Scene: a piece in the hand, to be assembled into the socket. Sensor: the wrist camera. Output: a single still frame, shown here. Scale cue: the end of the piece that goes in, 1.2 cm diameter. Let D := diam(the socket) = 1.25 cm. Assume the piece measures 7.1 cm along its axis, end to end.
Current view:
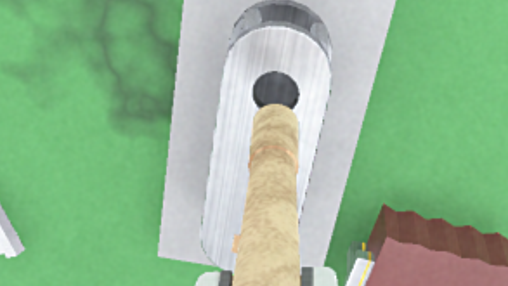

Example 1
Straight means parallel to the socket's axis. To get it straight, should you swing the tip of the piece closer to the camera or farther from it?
farther

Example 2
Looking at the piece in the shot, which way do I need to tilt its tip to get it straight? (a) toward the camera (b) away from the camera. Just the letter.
b

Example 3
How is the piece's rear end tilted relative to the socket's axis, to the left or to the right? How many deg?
Right, 1 deg

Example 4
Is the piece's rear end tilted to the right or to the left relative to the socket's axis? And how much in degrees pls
Right, 1 deg

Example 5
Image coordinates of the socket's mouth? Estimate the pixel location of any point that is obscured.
[275, 93]

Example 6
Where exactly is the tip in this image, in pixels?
[275, 124]

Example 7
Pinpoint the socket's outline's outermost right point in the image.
[298, 96]

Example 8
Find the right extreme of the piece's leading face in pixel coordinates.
[297, 126]

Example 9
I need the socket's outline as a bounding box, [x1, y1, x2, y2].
[253, 72, 298, 114]

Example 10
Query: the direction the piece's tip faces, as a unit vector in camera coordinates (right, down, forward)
[-0.03, -0.68, 0.73]

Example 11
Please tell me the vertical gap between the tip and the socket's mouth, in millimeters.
20 mm

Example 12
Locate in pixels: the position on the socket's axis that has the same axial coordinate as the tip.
[272, 127]

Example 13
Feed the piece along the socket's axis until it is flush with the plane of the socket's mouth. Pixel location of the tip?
[279, 90]
